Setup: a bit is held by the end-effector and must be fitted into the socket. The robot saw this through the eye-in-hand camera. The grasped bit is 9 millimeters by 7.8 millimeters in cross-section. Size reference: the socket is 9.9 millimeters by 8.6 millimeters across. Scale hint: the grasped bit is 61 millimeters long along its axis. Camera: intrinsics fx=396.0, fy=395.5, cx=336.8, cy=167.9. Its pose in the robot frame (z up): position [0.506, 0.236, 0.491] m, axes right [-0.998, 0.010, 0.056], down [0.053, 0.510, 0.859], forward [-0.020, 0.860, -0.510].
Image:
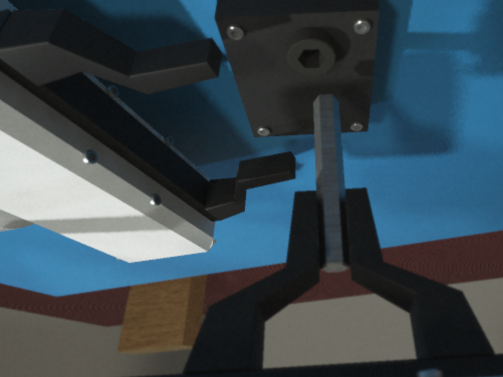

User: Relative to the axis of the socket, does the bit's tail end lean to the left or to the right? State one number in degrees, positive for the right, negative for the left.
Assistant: 0.0

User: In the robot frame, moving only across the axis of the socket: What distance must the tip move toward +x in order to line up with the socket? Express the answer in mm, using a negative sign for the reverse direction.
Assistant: 4.1

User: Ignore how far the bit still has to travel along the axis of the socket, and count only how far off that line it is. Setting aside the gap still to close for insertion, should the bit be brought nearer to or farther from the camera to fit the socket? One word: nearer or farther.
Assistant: nearer

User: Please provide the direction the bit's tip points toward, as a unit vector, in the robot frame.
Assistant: [0.00, 0.00, -1.00]

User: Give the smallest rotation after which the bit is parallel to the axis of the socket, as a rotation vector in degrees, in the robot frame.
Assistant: [0, 0, 0]

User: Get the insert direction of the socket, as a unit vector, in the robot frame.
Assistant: [0.00, 0.00, -1.00]

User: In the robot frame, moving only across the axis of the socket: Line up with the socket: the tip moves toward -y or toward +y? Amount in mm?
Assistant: -y, 10.5 mm
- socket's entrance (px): (311,59)
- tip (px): (325,100)
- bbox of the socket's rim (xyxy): [298, 49, 325, 68]
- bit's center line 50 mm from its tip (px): (333,233)
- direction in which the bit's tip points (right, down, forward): [-0.06, -0.86, 0.51]
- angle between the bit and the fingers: 9.7°
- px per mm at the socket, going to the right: 2.9
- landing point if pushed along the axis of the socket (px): (324,79)
